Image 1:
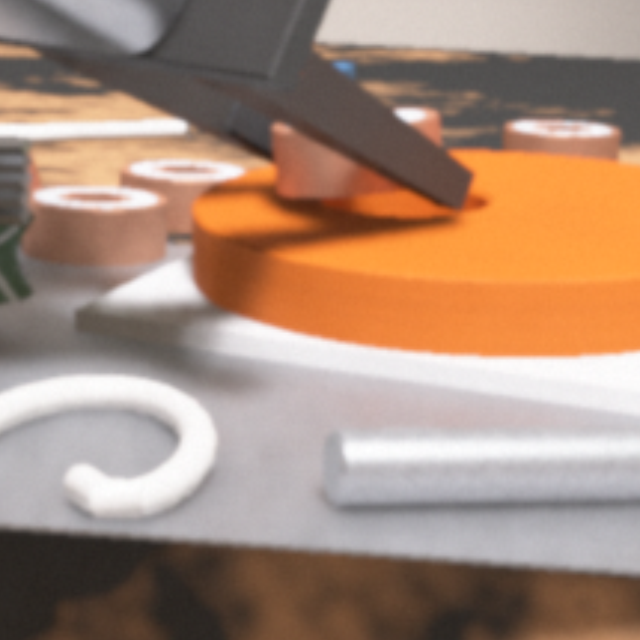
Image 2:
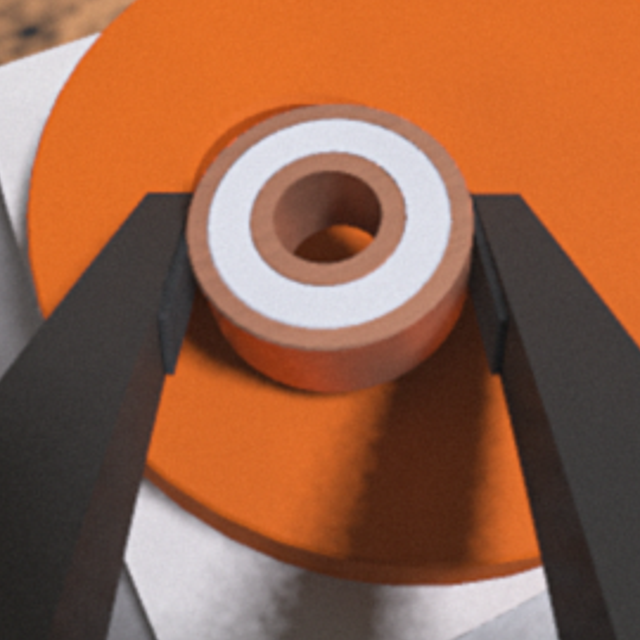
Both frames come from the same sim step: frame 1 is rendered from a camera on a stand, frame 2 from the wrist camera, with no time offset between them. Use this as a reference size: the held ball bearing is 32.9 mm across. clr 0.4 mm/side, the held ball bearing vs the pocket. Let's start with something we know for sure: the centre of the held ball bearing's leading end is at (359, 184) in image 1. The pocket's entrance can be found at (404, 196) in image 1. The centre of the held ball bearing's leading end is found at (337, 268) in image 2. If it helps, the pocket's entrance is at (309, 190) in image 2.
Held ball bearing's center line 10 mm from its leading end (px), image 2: (329, 228)
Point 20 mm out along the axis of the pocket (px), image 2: (310, 96)
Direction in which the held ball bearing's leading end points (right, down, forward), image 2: [0.08, 0.57, 0.82]
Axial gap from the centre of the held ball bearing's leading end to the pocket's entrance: 0.52 cm
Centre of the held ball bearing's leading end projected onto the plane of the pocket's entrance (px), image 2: (336, 288)
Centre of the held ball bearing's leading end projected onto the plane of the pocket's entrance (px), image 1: (359, 210)
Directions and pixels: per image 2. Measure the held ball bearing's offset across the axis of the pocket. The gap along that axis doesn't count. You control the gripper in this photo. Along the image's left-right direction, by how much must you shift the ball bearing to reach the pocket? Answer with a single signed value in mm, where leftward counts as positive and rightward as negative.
+4.1 mm
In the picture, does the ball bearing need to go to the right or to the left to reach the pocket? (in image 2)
It needs to go to the left.
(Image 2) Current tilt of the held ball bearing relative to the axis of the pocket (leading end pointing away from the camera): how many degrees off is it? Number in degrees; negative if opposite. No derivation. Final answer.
2
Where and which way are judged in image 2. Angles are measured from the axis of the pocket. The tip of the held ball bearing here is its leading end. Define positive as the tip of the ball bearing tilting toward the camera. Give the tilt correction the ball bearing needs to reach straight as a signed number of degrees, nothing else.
2
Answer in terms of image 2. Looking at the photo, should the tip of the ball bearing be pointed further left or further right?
It should be pointed further left.
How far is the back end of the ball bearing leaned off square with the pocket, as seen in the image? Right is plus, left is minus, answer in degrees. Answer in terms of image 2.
-7°
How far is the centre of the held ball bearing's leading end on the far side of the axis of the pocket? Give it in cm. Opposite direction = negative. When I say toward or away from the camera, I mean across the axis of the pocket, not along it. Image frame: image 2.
-1.54
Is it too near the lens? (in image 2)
Yes
